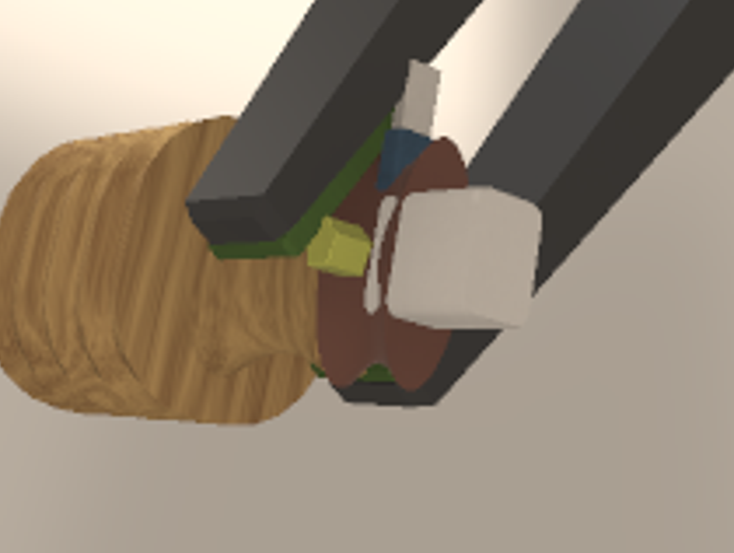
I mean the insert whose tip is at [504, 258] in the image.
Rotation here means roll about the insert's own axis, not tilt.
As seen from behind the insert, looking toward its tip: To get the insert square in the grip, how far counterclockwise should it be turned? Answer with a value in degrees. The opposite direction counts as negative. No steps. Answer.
+31
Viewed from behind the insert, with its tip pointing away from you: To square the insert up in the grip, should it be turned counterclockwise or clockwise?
Counterclockwise
